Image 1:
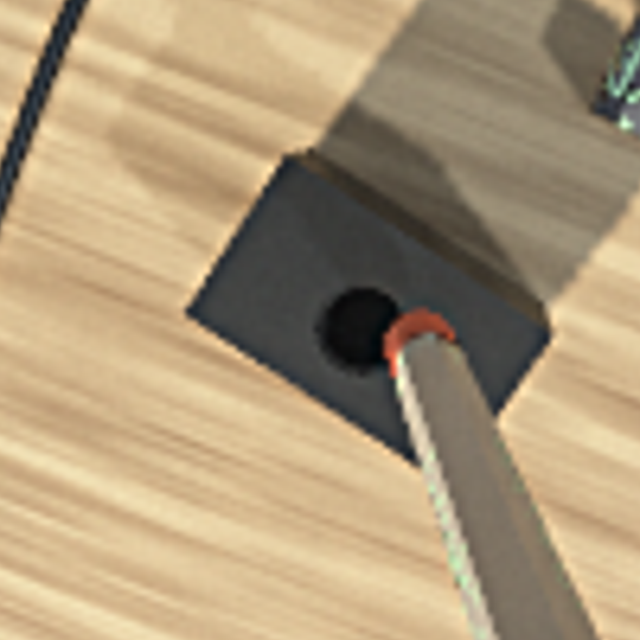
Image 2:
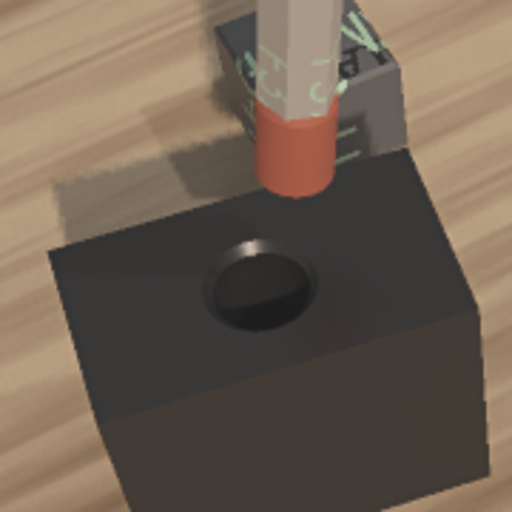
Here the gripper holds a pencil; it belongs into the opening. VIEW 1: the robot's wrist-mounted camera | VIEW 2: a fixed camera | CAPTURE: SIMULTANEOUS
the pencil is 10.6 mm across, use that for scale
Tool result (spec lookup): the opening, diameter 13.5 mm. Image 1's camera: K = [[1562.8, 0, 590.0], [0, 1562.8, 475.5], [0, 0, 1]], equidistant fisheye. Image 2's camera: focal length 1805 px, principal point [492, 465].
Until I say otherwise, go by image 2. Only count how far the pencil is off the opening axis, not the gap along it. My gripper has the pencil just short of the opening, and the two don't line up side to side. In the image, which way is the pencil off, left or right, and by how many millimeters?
Right, 8 mm
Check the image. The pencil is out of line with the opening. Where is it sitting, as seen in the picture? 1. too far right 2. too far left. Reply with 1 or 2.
1
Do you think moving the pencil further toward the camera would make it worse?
No
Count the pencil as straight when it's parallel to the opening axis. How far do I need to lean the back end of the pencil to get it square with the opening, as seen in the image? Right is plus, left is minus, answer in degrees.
-8.9°
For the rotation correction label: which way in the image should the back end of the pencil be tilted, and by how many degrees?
Left, 8.9°
